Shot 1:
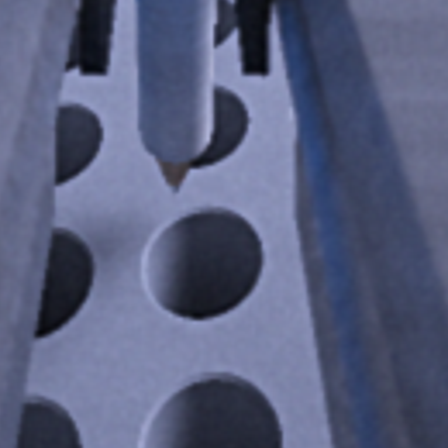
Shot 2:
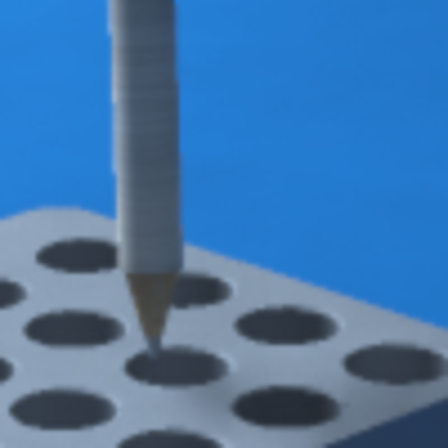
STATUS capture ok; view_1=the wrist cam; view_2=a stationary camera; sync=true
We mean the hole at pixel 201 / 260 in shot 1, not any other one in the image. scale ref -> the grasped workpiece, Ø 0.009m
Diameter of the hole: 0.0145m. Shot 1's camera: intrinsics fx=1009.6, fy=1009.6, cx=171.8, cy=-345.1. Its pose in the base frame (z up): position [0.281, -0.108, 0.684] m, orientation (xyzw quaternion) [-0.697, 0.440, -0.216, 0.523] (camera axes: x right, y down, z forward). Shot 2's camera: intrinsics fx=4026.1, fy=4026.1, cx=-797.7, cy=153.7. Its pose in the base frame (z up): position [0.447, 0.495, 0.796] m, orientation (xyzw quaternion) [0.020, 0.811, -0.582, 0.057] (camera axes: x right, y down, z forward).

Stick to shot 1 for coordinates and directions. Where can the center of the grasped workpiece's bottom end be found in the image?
(174, 190)
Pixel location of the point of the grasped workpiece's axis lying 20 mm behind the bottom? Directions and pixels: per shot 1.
(175, 92)
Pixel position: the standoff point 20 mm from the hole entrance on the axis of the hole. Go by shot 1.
(176, 141)
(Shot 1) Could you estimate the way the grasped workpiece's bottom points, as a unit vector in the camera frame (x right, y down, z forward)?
[0.00, 0.86, 0.51]
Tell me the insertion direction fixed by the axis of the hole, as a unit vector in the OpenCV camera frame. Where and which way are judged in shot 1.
[0.16, 0.92, 0.36]
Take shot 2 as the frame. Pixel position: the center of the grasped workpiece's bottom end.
(153, 358)
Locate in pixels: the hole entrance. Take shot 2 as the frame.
(179, 366)
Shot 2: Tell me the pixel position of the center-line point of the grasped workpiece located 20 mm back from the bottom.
(149, 219)
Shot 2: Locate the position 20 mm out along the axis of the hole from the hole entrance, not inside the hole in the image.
(173, 236)
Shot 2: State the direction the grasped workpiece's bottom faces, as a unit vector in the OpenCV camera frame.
[0.06, 0.99, 0.11]
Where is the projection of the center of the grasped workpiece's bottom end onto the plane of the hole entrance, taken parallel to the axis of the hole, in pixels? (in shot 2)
(155, 385)
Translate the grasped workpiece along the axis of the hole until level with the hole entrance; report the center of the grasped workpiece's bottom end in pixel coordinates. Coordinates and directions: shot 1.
(179, 213)
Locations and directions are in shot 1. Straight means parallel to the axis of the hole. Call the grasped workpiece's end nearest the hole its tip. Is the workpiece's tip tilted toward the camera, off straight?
No.
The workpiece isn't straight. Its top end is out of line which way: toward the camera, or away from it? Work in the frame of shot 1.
toward
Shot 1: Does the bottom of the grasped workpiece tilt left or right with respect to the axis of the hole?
left
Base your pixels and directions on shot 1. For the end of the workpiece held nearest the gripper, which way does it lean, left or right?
right
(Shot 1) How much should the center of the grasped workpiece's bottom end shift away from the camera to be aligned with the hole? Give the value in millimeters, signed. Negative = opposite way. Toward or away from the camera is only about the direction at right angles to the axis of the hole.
-7
